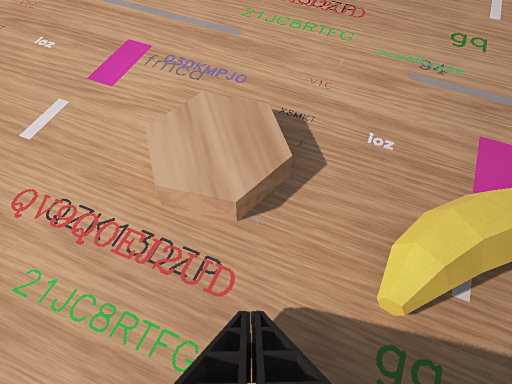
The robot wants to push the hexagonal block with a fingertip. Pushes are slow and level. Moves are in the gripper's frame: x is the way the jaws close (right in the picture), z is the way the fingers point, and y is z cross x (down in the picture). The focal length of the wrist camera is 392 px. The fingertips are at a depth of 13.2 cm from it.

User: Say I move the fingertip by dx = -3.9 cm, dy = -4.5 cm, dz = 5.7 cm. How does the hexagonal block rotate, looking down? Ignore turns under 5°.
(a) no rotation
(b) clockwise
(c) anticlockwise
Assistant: b

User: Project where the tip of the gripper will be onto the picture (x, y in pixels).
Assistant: (161, 164)

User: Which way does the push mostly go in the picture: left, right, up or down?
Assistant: up

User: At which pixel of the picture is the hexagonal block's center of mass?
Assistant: (217, 152)

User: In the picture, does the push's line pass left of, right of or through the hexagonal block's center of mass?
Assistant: Left of it

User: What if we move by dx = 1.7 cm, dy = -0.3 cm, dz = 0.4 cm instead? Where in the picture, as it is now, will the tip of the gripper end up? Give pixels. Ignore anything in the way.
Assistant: (299, 314)
